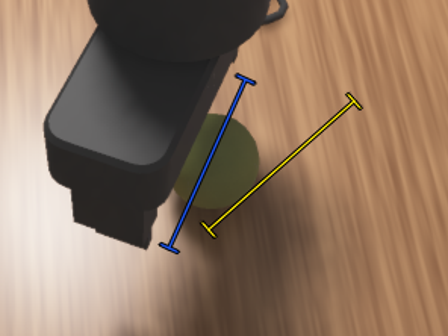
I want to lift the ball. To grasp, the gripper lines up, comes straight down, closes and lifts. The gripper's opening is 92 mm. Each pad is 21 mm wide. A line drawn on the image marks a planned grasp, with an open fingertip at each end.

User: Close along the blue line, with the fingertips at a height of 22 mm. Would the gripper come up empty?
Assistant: No
